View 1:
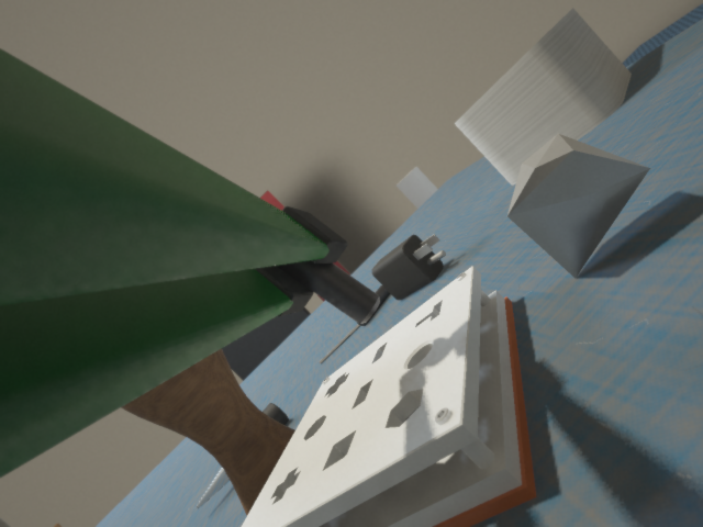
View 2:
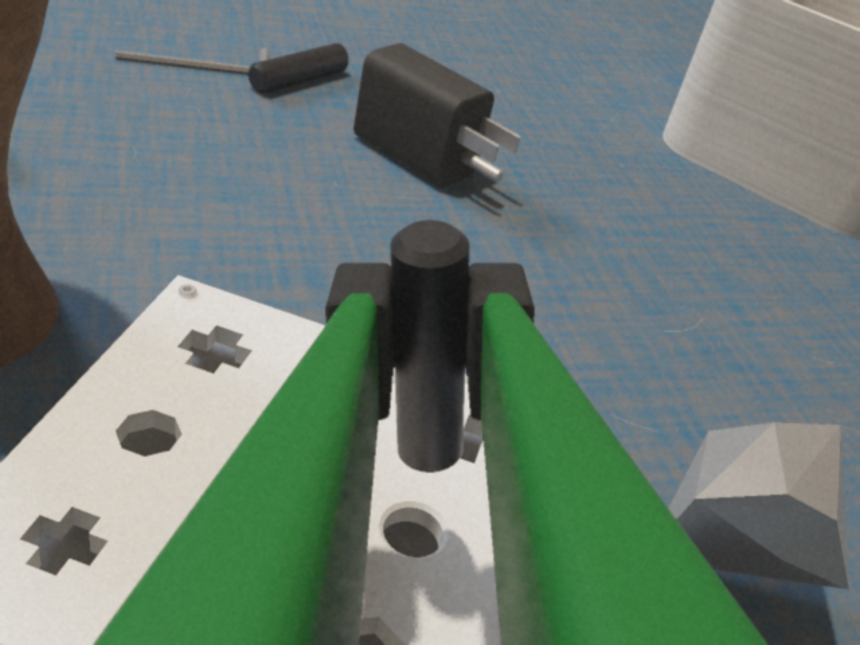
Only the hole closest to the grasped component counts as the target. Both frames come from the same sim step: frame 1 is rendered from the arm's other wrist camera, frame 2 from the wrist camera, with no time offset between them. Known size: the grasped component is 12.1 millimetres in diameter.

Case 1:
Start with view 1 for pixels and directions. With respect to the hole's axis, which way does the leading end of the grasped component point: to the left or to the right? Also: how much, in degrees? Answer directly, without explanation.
Right, 11°

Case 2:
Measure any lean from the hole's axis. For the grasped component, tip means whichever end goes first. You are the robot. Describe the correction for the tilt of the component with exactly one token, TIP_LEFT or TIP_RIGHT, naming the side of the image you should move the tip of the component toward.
TIP_LEFT

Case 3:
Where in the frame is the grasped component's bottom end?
(372,311)

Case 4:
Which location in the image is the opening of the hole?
(418,354)

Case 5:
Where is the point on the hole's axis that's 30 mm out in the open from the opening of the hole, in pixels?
(359,293)

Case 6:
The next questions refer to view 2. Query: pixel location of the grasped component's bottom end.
(430,453)

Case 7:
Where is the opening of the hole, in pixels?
(414,528)

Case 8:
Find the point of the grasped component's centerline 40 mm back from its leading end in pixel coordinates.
(430,277)

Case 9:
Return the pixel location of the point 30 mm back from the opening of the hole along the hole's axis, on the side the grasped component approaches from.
(443,424)

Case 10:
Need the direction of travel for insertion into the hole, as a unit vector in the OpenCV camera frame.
[-0.19, 0.76, 0.62]

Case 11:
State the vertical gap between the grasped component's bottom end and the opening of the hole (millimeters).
22 mm

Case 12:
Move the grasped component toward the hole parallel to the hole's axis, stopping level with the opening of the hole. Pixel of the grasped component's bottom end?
(408,528)

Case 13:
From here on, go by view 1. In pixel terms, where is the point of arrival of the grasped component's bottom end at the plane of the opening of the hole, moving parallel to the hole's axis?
(416,356)

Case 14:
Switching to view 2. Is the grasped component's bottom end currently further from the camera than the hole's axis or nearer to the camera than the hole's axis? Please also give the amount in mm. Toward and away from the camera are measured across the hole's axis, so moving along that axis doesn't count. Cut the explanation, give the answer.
0 mm
